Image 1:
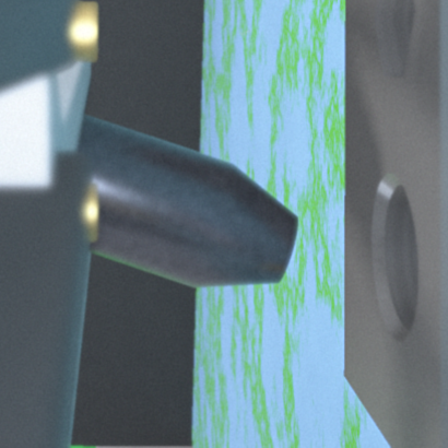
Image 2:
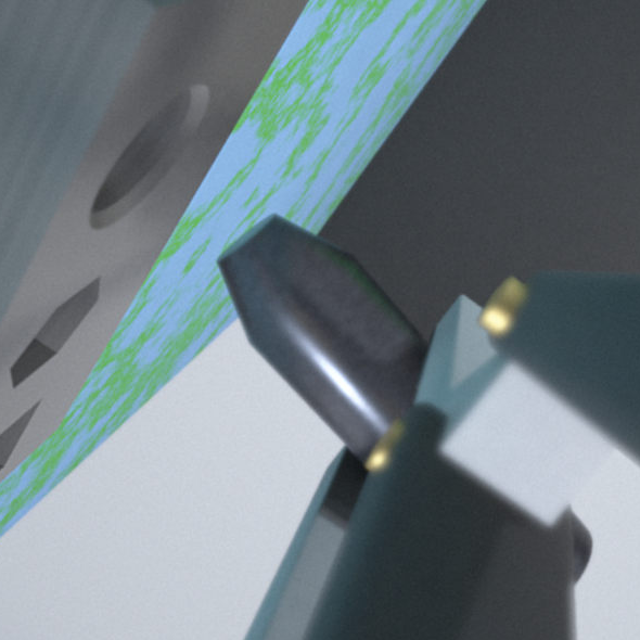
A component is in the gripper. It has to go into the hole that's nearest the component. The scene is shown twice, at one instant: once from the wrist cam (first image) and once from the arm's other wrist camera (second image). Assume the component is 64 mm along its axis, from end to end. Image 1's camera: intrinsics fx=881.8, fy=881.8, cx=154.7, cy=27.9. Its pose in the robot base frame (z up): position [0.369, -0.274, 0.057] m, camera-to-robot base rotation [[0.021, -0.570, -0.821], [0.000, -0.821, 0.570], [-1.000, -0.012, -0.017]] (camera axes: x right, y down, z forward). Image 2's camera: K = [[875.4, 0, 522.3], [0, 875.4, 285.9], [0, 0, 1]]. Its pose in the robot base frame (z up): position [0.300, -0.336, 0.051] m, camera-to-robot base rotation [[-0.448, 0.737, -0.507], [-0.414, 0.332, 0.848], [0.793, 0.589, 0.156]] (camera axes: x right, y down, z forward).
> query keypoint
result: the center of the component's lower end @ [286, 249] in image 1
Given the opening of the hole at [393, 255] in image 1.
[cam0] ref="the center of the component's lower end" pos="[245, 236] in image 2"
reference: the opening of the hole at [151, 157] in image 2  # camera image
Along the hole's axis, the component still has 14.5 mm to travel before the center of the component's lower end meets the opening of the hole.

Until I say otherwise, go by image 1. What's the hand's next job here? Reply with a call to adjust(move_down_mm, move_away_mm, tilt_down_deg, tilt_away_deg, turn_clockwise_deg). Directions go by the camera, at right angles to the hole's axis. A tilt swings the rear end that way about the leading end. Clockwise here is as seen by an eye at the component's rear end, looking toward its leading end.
adjust(0.7, 1.0, 18, 1, 0)
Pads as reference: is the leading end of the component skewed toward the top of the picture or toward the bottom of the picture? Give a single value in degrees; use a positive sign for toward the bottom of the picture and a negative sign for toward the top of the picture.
16
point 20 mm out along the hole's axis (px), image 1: [245, 254]
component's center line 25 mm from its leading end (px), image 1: [109, 189]
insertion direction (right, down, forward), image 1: [1.00, 0.01, 0.02]
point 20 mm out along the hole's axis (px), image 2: [288, 255]
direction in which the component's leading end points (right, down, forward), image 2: [-0.59, -0.74, -0.32]
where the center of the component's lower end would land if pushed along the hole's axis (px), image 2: [145, 165]
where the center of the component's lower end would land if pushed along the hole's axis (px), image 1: [394, 250]
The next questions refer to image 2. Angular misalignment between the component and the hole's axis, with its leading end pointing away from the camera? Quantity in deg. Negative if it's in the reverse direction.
-12
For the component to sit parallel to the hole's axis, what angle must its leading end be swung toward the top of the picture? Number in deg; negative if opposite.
-13
